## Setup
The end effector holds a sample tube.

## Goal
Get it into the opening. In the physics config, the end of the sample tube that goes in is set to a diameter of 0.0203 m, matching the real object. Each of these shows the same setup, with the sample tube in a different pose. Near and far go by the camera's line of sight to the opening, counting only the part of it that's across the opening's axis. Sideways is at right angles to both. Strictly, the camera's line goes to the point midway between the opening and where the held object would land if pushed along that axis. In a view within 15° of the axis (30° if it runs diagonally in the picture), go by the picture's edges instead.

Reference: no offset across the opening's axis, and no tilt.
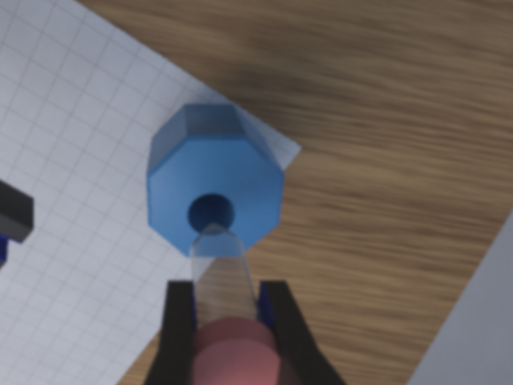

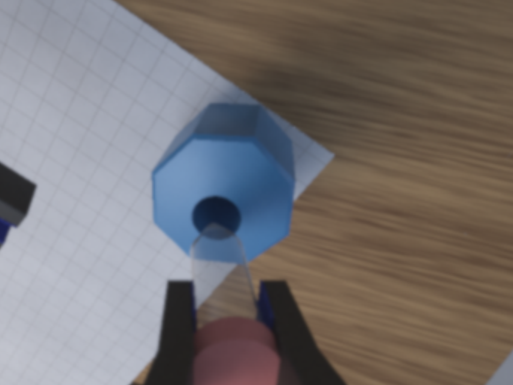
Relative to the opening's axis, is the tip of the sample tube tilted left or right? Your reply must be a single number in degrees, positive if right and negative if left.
-11

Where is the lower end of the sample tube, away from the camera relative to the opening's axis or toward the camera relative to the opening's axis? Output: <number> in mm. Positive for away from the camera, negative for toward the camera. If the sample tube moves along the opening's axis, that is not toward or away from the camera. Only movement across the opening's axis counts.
+2

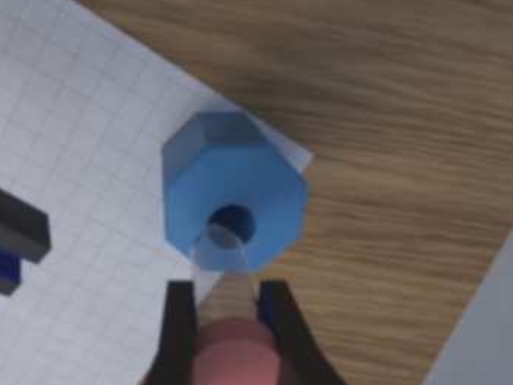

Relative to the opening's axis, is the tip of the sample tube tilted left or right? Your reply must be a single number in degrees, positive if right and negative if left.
+3

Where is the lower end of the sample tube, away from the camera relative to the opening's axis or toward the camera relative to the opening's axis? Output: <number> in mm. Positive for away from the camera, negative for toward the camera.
-3

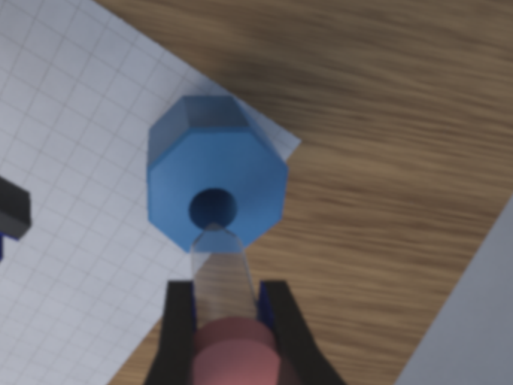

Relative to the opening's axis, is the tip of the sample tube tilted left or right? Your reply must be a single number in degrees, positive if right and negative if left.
+2

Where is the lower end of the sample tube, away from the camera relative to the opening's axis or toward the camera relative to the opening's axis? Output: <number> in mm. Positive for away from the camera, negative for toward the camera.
+4

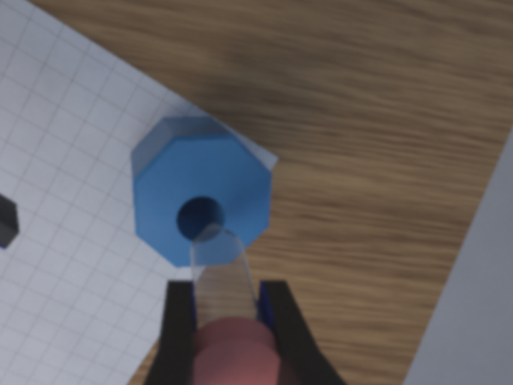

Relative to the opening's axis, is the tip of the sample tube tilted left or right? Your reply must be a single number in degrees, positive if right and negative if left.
+9

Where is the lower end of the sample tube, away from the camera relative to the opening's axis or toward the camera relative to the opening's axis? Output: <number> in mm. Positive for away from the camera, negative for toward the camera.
+3

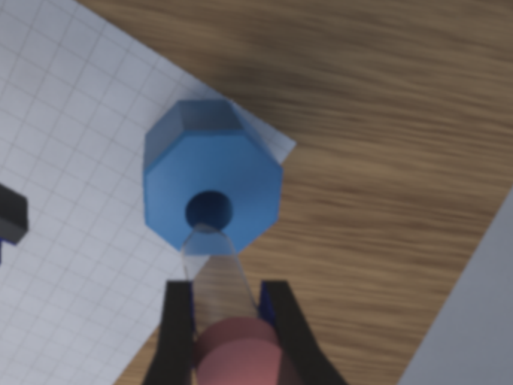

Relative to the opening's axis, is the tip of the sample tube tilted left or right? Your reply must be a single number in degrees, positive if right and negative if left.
-3

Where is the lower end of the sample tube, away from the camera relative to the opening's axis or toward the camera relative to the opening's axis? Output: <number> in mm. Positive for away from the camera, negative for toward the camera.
+2

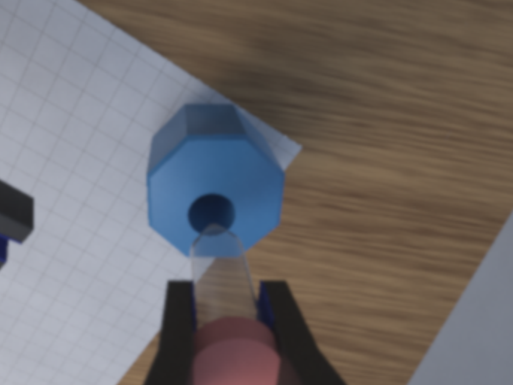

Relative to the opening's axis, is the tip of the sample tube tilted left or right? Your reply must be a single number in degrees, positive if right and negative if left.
0

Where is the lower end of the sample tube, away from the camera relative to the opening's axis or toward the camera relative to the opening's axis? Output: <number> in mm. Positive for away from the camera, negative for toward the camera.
0
